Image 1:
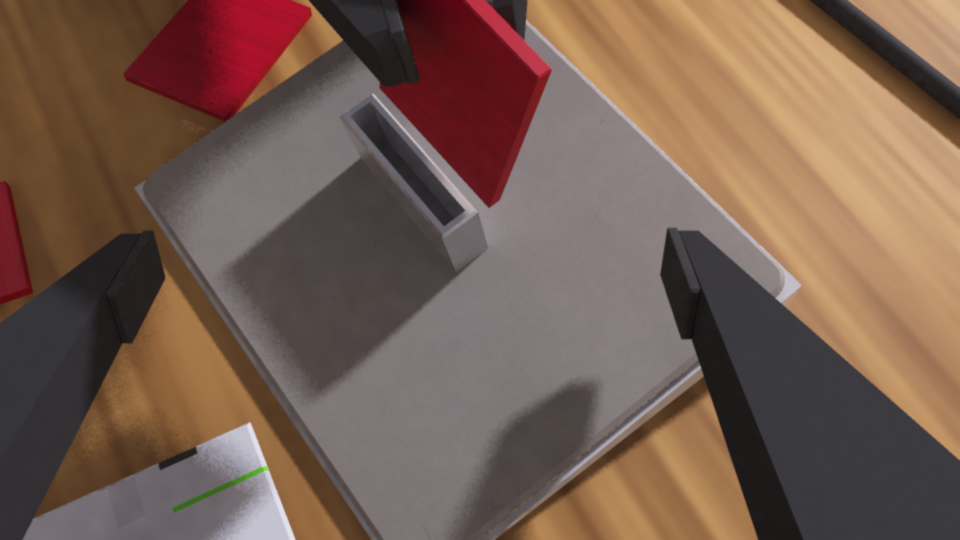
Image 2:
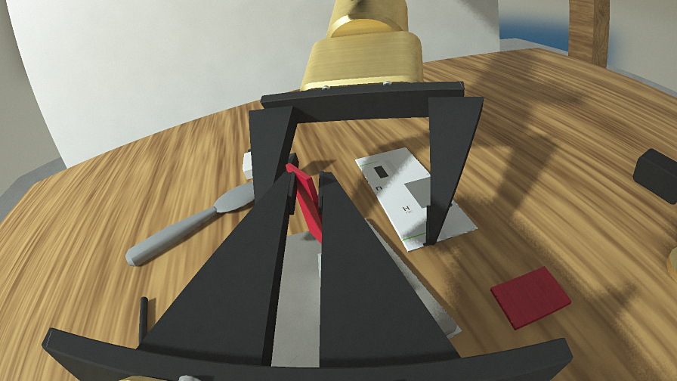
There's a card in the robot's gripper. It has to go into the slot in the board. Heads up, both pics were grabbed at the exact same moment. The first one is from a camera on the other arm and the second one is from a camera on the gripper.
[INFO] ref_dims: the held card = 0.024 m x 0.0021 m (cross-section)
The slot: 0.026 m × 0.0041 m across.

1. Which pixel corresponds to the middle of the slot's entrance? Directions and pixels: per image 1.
[405, 161]
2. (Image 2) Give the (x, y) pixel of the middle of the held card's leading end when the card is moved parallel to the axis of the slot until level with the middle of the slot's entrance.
[323, 262]
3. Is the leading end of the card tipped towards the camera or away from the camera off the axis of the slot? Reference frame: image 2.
Towards
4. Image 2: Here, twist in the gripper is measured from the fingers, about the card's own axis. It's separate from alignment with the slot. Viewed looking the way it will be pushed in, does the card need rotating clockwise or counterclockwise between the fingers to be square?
clockwise
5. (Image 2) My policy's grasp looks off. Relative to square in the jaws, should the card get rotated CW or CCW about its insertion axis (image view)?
CW
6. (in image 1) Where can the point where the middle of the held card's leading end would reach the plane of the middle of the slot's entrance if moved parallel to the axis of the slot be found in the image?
[451, 181]
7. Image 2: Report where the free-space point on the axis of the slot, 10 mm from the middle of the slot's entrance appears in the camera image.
[337, 253]
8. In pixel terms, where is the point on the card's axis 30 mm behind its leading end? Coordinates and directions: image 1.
[467, 7]
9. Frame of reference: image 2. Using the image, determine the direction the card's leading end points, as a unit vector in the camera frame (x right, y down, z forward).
[0.27, 0.88, 0.40]
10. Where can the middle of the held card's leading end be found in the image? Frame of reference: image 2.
[322, 242]
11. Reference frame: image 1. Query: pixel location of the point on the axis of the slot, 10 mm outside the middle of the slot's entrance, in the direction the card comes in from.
[391, 128]
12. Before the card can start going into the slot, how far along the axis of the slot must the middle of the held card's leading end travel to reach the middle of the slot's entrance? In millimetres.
11.3 mm
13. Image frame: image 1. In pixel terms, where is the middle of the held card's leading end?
[438, 144]
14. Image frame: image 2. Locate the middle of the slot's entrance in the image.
[337, 272]
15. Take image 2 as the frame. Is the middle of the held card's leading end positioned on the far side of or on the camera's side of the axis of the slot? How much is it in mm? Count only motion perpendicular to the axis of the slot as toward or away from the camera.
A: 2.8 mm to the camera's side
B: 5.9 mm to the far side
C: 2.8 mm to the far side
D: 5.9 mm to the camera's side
B
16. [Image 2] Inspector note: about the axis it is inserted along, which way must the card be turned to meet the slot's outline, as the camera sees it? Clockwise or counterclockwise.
clockwise
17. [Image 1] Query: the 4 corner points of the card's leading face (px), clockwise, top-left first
[379, 88], [390, 81], [499, 200], [488, 209]
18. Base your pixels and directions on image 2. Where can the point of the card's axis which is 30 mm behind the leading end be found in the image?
[298, 175]
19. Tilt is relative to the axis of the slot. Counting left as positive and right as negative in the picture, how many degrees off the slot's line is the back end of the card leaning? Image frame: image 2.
15°
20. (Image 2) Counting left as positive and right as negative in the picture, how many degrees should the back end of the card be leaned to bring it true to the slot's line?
-15°
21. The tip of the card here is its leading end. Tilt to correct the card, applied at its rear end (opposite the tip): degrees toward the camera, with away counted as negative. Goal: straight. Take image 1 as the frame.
-6°
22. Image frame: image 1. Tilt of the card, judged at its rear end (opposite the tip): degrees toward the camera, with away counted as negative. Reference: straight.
6°
